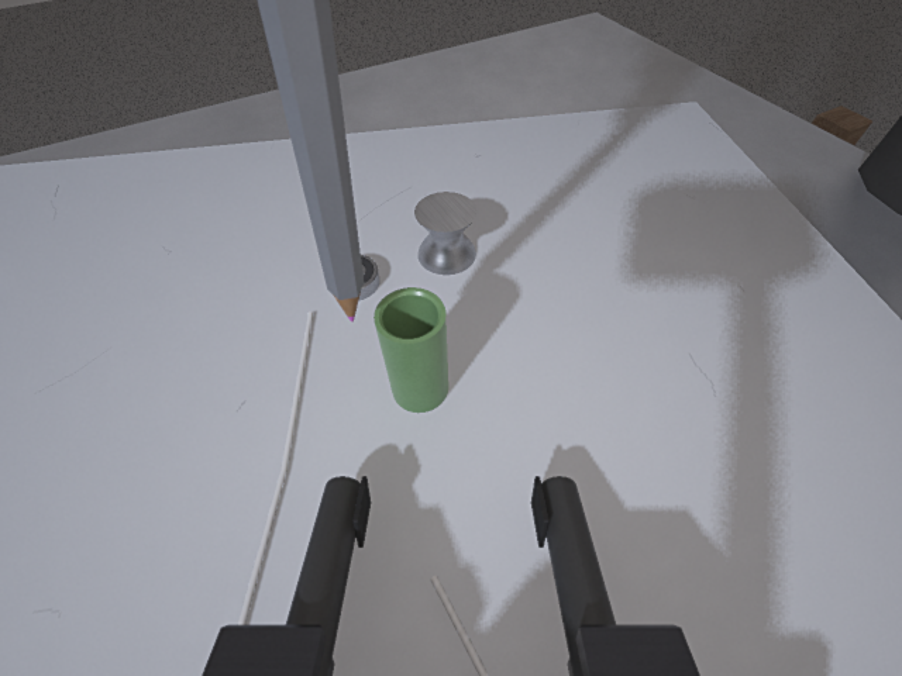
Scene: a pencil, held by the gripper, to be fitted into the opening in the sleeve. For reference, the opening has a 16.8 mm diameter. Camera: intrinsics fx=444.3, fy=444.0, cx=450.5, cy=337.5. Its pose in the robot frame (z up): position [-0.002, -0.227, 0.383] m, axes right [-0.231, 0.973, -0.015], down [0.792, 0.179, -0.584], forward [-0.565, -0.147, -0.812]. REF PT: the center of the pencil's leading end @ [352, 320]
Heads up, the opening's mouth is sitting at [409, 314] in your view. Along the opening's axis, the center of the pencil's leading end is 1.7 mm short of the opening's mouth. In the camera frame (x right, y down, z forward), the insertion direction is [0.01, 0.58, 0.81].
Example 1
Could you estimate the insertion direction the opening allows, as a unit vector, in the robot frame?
[0.00, 0.00, -1.00]
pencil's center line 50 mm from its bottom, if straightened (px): [302, 164]
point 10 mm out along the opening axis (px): [406, 291]
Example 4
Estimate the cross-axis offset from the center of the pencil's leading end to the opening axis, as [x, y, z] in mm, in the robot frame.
[-7.3, 15.1, 0.0]
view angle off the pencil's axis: 34°
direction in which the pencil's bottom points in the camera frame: [-0.09, 0.52, 0.85]
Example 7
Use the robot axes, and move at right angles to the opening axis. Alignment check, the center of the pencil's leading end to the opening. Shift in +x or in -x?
-x
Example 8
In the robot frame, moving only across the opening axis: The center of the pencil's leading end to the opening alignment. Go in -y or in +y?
+y
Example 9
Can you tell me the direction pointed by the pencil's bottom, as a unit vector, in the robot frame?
[-0.05, -0.12, -0.99]
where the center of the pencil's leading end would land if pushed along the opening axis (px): [353, 324]
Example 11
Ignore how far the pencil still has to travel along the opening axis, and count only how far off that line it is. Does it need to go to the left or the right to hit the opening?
right
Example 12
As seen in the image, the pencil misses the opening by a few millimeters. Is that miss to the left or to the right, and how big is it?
To the left, 17 mm
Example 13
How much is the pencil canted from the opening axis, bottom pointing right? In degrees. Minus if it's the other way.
-5
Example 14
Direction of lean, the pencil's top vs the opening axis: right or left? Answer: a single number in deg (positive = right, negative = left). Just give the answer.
5
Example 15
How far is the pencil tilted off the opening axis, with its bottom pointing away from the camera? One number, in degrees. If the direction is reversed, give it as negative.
6
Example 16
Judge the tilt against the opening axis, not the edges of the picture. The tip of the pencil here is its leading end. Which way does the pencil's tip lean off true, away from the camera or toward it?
Away
